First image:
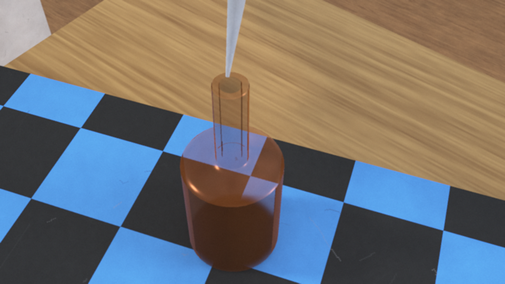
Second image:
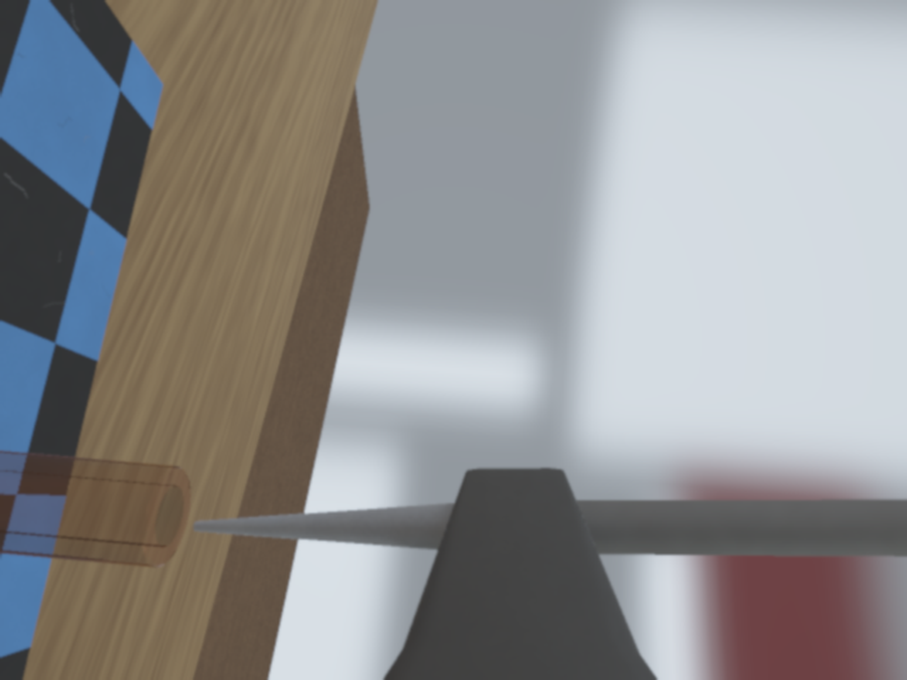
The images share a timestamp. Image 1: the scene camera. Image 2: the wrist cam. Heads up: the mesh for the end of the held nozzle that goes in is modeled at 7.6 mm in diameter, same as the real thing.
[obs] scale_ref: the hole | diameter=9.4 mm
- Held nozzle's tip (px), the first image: (227, 76)
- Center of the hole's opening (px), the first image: (230, 84)
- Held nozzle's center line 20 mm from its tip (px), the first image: (232, 34)
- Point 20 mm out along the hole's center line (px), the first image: (229, 46)
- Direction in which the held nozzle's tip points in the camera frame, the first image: [-0.12, 0.68, 0.73]
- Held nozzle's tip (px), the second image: (195, 526)
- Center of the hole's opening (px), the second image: (170, 516)
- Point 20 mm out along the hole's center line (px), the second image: (296, 527)
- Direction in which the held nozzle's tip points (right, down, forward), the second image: [-1.00, 0.02, 0.09]
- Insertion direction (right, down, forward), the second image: [-1.00, -0.08, 0.03]
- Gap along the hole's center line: 0.004 m
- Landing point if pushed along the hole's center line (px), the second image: (168, 523)
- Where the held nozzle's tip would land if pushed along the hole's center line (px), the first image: (227, 83)
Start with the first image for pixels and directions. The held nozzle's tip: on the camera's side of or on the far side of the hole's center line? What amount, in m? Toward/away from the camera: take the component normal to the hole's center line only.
0.001 m to the far side
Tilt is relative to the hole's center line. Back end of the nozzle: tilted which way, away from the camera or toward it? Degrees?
Away from the camera, 3°
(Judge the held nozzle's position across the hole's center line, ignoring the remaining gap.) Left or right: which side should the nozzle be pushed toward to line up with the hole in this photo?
right
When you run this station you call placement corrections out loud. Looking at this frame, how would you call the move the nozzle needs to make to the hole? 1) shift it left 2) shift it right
2
